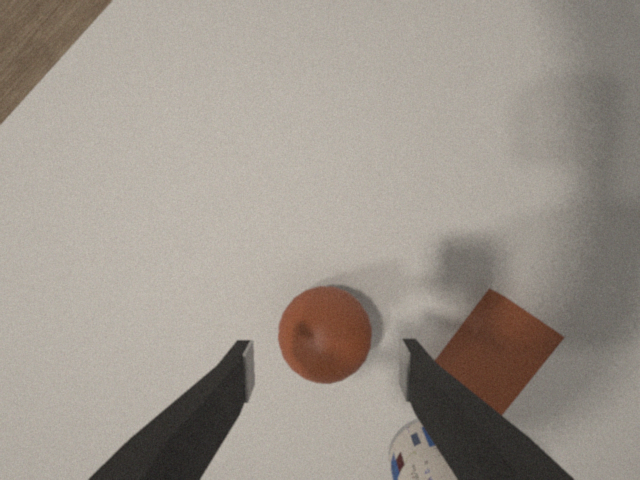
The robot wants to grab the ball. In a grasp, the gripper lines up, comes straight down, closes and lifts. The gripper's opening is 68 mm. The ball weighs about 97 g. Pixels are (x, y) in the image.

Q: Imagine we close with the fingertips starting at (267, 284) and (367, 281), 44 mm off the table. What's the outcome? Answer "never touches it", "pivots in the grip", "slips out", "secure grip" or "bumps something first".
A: slips out
